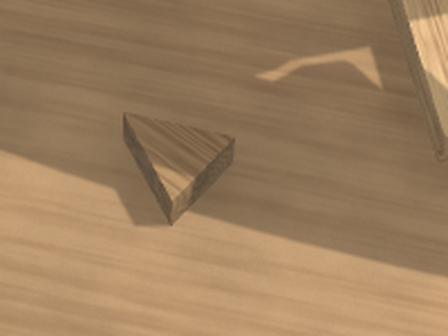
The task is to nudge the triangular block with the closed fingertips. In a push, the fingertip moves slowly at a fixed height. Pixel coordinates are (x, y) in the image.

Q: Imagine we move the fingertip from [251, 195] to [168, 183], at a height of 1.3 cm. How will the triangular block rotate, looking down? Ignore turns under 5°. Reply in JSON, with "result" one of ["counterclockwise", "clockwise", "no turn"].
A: {"result": "clockwise"}
